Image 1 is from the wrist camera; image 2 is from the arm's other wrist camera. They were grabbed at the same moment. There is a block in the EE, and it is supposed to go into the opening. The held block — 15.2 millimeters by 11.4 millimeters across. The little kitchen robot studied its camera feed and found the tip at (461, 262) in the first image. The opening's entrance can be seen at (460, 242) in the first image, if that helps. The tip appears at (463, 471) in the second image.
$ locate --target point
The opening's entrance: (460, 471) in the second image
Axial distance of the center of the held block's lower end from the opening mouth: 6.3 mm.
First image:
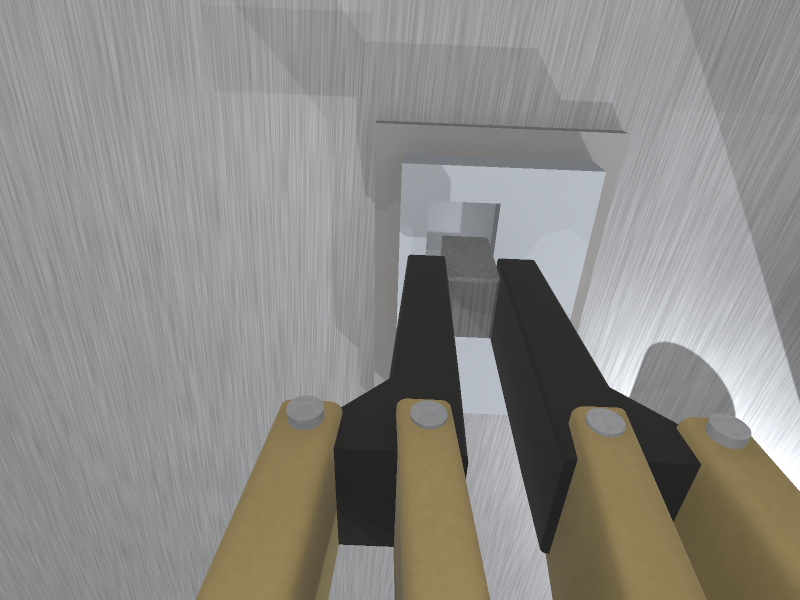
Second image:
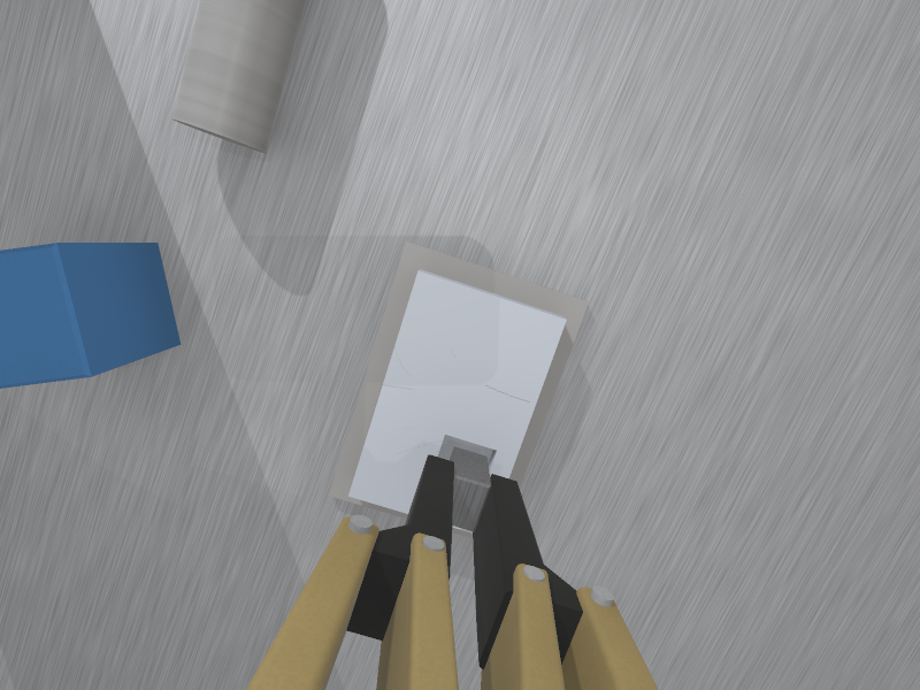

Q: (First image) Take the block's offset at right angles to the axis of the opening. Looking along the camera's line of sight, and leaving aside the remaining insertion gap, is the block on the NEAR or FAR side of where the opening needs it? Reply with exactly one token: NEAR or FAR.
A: FAR

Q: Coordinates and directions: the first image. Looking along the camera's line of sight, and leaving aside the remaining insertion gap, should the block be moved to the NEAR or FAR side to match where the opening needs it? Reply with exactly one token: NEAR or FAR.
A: NEAR

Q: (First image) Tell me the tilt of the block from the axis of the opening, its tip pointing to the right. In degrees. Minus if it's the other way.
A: 0

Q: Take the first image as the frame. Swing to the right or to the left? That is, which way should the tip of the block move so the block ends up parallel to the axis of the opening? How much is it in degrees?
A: 0°

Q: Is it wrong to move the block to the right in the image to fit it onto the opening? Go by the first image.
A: No

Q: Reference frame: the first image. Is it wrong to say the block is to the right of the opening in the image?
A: Yes
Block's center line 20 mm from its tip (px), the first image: (468, 300)
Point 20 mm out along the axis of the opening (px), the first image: (467, 275)
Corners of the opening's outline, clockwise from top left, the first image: (428, 200), (500, 203), (490, 280), (424, 277)
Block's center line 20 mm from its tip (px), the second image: (464, 498)
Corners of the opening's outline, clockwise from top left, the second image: (445, 434), (496, 450), (476, 508), (425, 493)
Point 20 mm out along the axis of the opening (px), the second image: (460, 498)
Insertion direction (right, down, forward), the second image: [-0.01, -0.19, 0.98]
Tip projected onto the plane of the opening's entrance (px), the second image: (463, 464)
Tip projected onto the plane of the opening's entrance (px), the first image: (459, 252)

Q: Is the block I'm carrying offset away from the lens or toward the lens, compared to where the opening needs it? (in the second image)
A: It's offset toward the lens.

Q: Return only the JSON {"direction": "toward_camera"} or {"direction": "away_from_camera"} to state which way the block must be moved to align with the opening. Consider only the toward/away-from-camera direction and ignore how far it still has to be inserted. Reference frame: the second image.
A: {"direction": "away_from_camera"}
